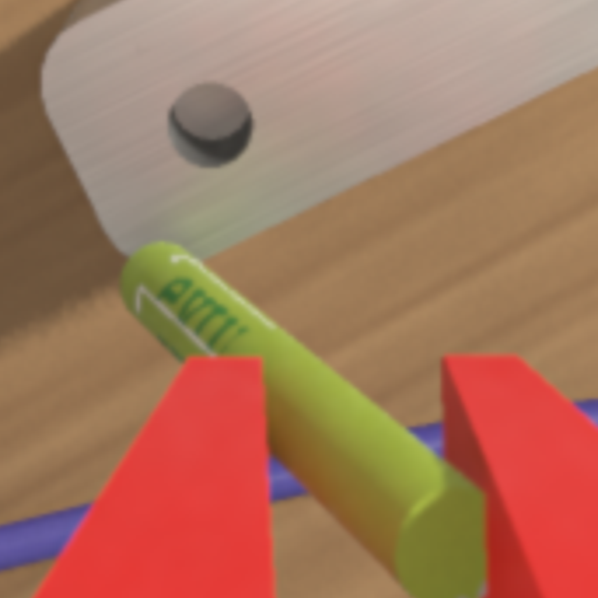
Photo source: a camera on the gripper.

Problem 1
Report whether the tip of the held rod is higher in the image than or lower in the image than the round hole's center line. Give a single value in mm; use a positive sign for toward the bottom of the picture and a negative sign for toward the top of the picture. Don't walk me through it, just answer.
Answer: 13
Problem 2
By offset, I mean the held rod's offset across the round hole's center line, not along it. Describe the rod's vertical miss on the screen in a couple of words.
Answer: Too far down
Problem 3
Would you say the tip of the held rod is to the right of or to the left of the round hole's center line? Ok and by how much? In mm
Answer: 4 mm left
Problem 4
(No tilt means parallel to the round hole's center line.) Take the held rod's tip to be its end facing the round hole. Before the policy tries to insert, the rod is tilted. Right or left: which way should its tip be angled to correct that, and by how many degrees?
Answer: Right, 17 degrees
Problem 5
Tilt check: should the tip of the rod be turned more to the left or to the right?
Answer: right
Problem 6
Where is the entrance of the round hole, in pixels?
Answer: [210, 125]
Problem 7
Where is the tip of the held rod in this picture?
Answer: [159, 282]
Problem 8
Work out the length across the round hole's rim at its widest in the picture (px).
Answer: 86
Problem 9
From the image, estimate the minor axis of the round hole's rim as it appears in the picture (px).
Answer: 85
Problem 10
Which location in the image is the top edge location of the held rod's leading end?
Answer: [159, 242]
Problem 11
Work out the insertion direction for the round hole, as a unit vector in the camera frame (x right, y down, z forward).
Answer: [-0.02, -0.01, 1.00]
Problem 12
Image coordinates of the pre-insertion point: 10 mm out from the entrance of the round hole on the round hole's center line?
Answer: [209, 147]
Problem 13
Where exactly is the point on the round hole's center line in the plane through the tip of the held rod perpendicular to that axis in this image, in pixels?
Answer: [209, 131]
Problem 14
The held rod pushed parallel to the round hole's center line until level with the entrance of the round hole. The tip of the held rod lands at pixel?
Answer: [160, 274]
